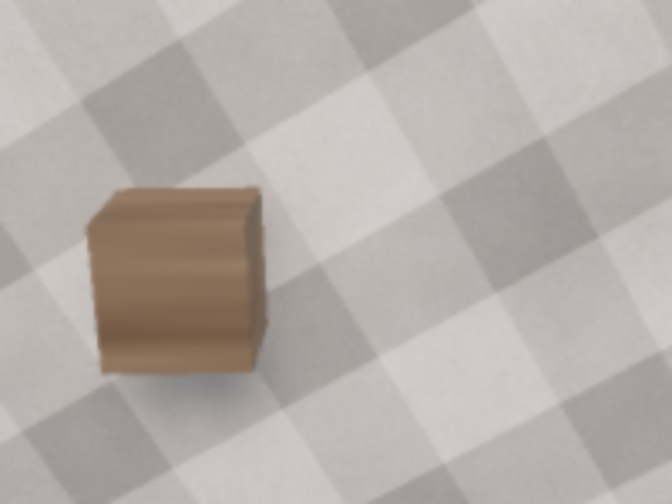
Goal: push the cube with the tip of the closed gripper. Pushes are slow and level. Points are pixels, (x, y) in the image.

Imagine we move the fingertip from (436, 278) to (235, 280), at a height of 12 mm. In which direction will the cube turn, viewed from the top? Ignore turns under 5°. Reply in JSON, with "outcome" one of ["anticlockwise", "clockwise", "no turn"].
{"outcome": "no turn"}
